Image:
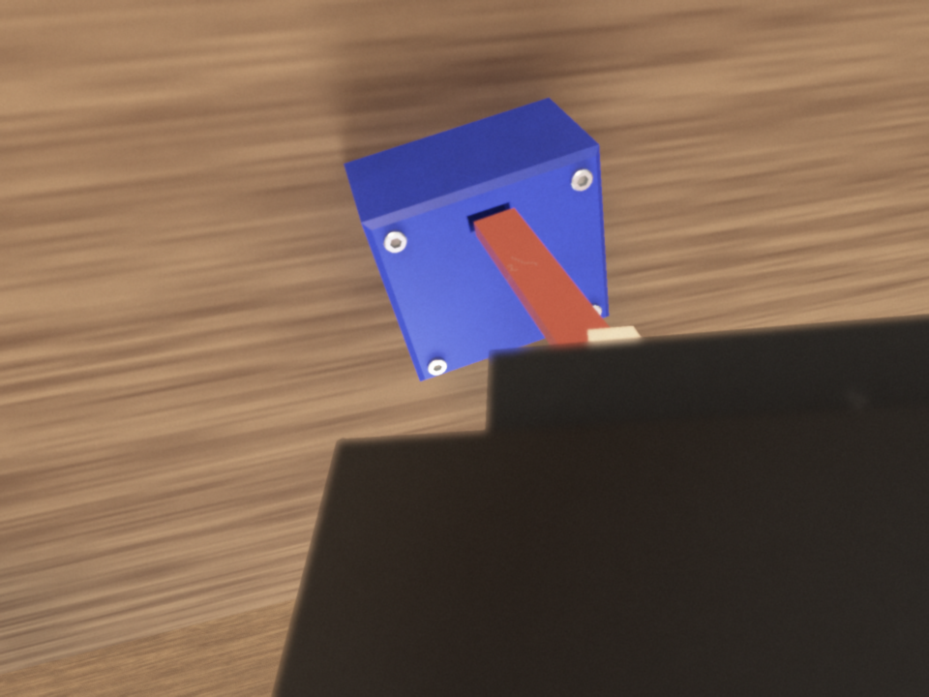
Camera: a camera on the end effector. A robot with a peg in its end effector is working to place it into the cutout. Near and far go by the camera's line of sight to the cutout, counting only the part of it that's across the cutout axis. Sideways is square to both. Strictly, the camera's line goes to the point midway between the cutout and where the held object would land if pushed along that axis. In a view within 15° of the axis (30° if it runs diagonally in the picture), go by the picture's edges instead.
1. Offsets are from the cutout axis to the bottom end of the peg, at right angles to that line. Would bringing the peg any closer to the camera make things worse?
Yes

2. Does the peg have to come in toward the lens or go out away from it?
out

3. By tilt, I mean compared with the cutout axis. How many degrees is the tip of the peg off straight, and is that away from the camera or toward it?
5°, toward the camera

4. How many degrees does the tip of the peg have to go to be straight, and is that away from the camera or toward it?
5°, away from the camera

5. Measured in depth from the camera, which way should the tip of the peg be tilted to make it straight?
Away from the camera

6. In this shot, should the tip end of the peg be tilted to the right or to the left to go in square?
It should be tilted to the right.
